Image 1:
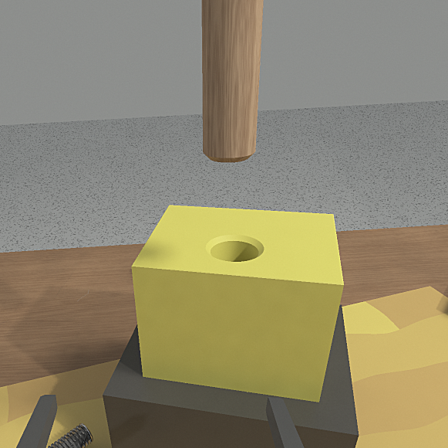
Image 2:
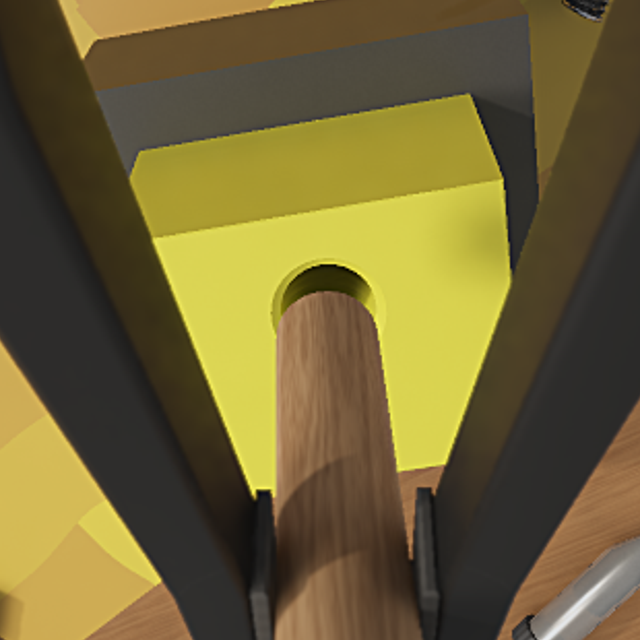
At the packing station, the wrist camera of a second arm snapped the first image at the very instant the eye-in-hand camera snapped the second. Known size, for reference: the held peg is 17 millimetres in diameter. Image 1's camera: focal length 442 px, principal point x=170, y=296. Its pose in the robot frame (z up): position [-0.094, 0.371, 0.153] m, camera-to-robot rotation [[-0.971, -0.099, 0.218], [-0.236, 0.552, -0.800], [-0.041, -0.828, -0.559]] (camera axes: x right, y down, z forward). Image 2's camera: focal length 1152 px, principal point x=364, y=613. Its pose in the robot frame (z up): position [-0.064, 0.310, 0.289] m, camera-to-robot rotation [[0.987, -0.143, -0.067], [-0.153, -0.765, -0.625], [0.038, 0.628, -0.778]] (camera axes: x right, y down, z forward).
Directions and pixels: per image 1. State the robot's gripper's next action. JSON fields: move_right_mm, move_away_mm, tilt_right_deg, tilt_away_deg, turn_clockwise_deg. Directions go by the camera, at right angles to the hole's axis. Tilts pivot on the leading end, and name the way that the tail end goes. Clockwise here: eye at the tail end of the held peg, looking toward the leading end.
{"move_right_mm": 3.3, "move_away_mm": 14.7, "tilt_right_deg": 1, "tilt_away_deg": -2, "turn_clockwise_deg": 0}
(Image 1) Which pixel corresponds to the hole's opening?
x=234, y=247
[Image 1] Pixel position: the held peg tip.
x=228, y=157
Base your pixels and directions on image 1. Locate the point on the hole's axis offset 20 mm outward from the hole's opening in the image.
x=236, y=200
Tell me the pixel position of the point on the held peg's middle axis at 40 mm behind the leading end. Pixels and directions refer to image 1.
x=232, y=12
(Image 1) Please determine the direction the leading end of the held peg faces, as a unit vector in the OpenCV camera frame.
[0.05, 0.85, 0.53]
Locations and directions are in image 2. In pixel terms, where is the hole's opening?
x=328, y=314
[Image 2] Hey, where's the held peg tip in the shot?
x=326, y=333
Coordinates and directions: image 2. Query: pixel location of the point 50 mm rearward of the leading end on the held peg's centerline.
x=339, y=507
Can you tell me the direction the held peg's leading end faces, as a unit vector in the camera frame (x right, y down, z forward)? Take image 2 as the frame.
[-0.06, -0.65, 0.76]
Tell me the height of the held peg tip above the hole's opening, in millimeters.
40.8 mm
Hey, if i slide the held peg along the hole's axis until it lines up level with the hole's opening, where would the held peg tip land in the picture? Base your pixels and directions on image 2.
x=324, y=241
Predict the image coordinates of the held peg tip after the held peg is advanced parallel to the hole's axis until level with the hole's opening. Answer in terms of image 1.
x=225, y=265
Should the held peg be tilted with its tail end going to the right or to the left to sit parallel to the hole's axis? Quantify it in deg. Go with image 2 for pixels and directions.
left, 1°
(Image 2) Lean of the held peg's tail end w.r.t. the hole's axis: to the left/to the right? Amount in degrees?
right, 1°
